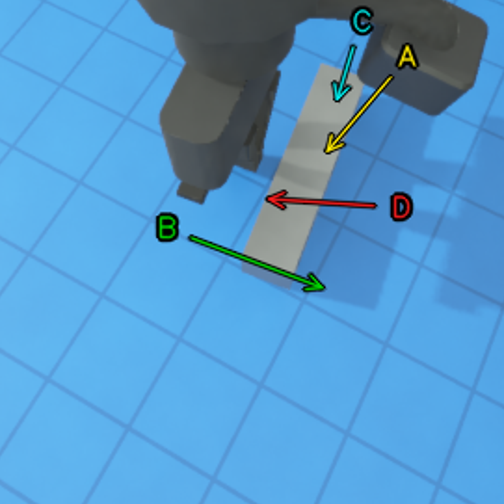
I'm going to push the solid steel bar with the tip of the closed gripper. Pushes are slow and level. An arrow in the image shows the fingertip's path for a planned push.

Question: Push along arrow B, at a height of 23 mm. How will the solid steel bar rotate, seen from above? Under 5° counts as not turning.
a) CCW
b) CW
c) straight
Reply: a
